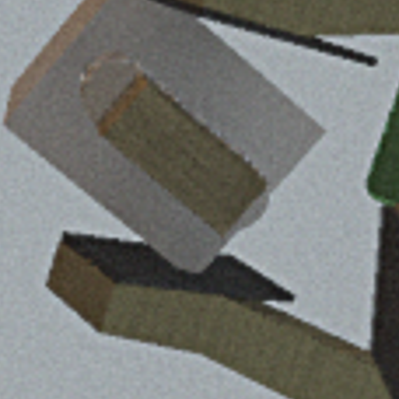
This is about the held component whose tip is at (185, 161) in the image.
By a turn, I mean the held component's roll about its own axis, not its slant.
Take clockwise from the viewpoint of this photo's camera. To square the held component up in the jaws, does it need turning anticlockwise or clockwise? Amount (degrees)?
24° anticlockwise
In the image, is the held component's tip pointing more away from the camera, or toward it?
toward
